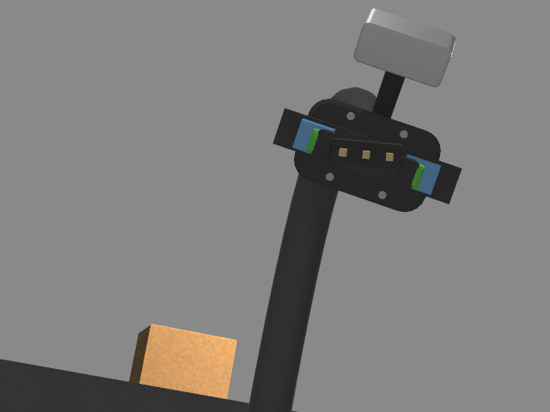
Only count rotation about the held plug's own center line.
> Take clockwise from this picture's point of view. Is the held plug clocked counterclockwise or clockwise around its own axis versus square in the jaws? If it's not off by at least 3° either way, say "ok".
counterclockwise

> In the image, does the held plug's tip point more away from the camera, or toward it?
toward

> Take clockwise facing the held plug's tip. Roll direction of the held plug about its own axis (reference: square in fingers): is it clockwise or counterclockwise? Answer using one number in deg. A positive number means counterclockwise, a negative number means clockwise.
+13

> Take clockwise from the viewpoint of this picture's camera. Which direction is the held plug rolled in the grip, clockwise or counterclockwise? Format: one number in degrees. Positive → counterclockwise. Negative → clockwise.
+13

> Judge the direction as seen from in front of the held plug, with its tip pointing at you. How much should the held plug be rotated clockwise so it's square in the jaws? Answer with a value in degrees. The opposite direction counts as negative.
+13
